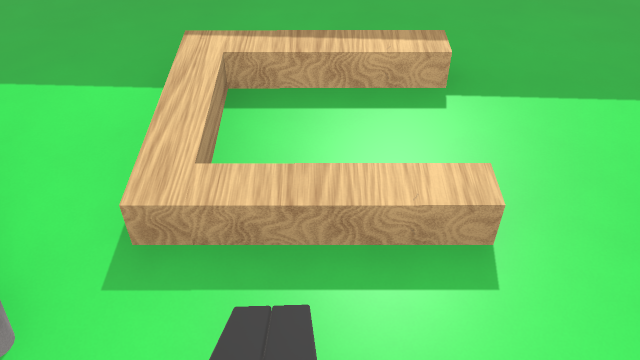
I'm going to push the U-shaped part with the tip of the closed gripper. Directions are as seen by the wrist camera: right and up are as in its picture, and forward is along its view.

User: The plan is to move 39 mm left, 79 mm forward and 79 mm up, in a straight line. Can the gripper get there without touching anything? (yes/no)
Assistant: no
